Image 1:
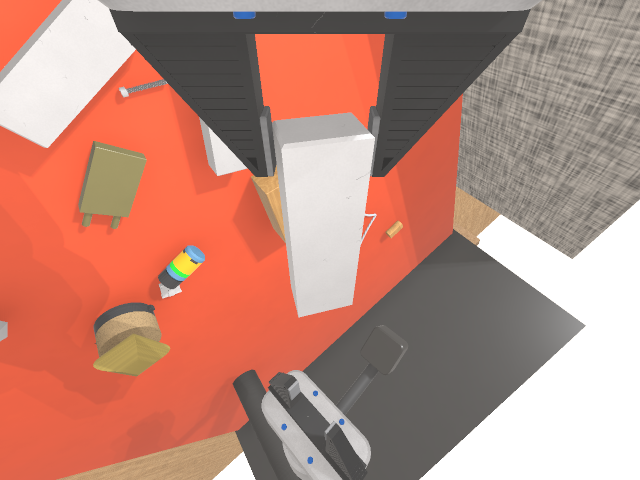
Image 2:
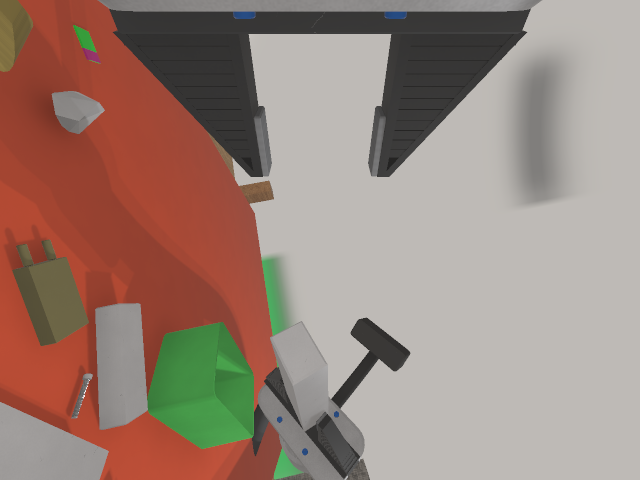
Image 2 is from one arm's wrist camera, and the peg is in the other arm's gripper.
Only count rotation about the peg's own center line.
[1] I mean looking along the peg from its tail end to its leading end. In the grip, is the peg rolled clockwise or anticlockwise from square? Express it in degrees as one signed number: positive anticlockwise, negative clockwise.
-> +15

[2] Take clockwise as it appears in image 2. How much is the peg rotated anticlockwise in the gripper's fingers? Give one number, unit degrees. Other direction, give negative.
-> -15
